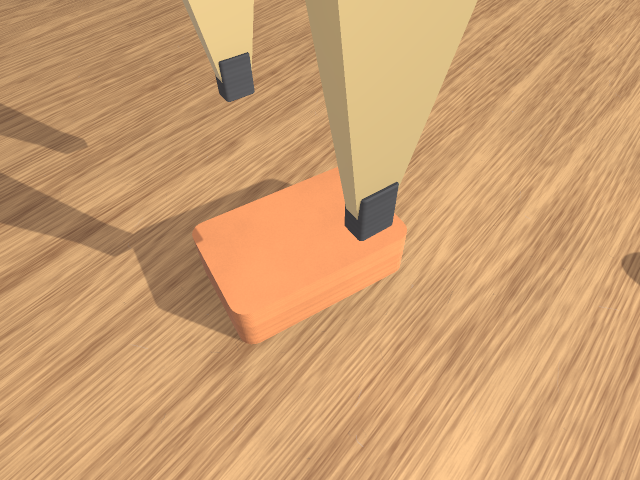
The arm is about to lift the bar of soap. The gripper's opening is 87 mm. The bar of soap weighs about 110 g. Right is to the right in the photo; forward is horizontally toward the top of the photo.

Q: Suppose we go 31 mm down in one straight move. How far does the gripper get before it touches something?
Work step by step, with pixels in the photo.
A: Path of the gripper's tip: (292, 149) to (297, 204)
Height above the table: 75 mm to 44 mm
Nothing is in the way.
Answer: All the way
